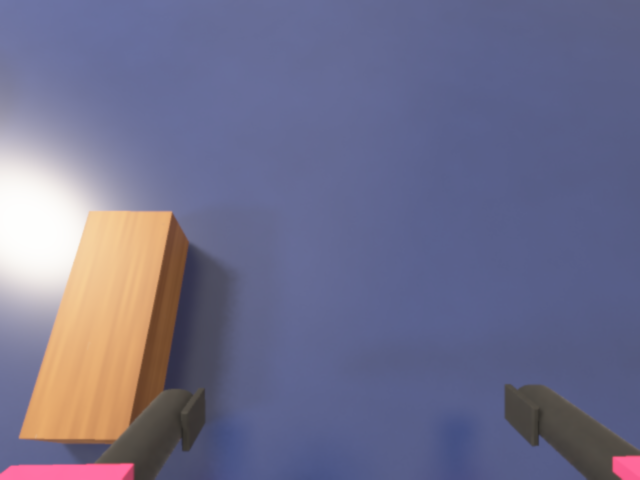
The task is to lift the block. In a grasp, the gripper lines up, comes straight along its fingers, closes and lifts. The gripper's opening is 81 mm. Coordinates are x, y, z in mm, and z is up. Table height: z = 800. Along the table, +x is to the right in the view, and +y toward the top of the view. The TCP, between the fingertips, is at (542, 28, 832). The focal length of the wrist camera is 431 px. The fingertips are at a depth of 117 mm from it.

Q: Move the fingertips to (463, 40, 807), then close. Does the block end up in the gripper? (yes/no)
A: yes

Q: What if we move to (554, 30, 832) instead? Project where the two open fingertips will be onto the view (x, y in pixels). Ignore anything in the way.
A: (252, 399) and (548, 395)

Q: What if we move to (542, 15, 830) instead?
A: (200, 462) and (511, 457)
